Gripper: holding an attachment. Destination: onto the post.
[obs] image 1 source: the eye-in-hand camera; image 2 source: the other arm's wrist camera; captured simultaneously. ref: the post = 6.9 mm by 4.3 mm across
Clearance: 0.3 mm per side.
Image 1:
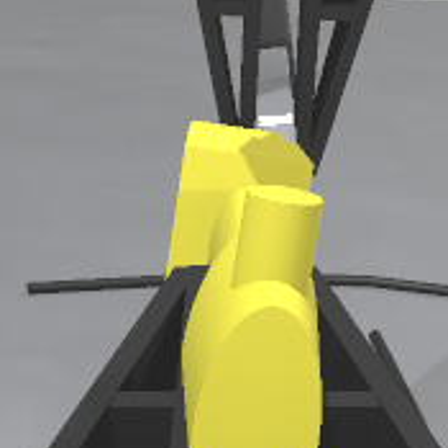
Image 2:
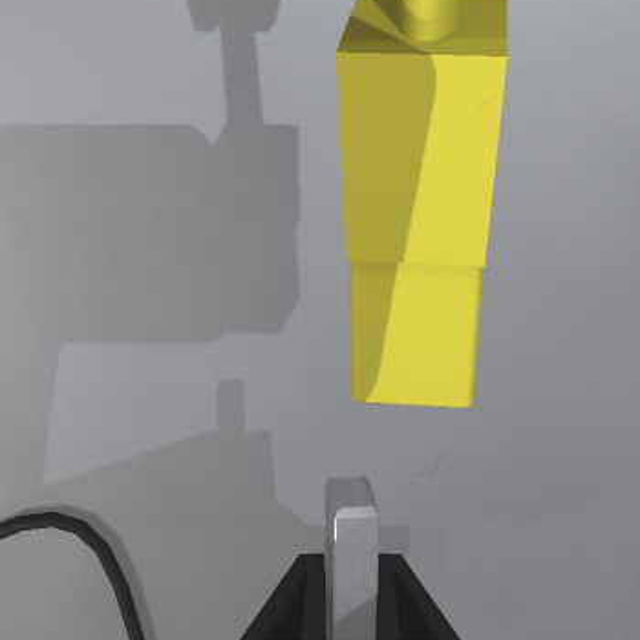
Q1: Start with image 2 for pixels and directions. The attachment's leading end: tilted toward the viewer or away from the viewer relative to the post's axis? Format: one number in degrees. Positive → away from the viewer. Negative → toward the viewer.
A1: 9

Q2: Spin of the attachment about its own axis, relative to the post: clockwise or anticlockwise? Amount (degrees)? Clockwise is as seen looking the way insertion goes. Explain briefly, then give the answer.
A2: Across its leading end, its midline runs from (358, 363) to (474, 369)
Matched to the post, that would run from (358, 370) to (472, 361)
So it's rolled about 14° clockwise
Final answer: 14° clockwise

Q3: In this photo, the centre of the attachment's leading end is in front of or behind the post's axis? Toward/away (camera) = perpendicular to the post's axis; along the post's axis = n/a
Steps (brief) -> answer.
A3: Image 2: leading end at (416, 366), post at (351, 491)
Image 1: leading end at (228, 186), post at (277, 147)
Let g be the gap along the axis, d the offset away from image 2's camera, and s the offset to the right in image 2
s ≈ 5.4 mm
In image 2 it looks 11.2 mm out along the axis: 0.87 g + 0.5 d - 0.02 s = 11.2
In image 1 it looks 3.8 mm out along the axis: 0.31 g + 0.94 d - 0.15 s = 3.8
Solving: g = 12.6 mm, d = 0.8 mm
Final answer: behind

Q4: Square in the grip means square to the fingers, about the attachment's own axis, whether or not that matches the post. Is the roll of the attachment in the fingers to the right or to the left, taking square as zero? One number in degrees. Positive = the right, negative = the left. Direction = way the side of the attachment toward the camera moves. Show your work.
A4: Across its leading end, its midline runs from (358, 363) to (474, 369)
Square in the fingers, that would run from (358, 367) to (473, 364)
So it's rolled about 9° to the left
Final answer: -9

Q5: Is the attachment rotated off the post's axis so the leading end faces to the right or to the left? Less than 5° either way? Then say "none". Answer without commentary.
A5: none
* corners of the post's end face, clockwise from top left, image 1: (260, 122), (290, 120), (295, 171), (264, 174)
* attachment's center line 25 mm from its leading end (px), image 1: (234, 237)
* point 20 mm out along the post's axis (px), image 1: (281, 208)
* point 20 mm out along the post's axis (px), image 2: (355, 286)
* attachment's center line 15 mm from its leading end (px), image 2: (421, 205)
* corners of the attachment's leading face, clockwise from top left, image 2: (365, 326), (475, 331), (472, 410), (350, 403)
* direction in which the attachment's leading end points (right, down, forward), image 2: [0.01, 0.78, 0.63]
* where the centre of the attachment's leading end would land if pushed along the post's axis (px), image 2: (410, 489)
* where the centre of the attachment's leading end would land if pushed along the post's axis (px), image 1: (229, 149)

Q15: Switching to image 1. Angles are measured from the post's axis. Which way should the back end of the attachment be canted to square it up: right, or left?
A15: It should be canted left.
